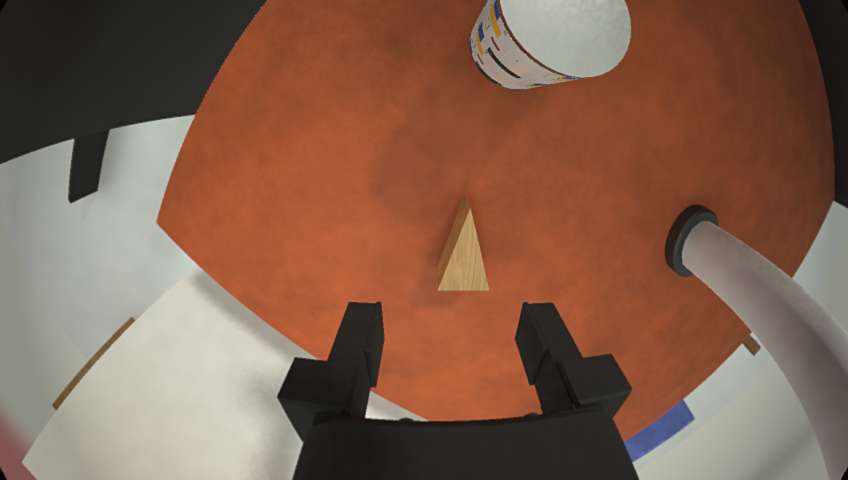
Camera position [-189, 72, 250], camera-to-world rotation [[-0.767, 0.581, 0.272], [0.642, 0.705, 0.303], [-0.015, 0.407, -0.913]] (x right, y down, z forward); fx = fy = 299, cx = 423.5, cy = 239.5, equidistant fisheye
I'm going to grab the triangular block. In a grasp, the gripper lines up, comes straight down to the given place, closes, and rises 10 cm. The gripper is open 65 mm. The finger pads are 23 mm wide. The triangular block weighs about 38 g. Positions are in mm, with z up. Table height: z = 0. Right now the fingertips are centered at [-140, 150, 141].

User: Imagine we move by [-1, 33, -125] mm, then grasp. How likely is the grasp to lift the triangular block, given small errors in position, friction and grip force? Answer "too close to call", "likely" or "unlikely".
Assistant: likely

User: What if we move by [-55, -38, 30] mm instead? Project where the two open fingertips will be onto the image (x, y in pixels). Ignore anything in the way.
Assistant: [416, 208] and [618, 215]

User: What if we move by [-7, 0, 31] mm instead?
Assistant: [387, 361] and [550, 357]

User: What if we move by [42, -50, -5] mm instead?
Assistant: [262, 289] and [384, 296]

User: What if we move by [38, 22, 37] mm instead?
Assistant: [350, 430] and [487, 433]

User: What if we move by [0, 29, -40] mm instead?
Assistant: [423, 308] and [524, 307]

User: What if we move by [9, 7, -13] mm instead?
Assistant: [383, 321] and [504, 321]

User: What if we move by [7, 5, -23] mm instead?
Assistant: [385, 306] and [502, 306]

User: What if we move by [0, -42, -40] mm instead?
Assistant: [341, 226] and [459, 227]
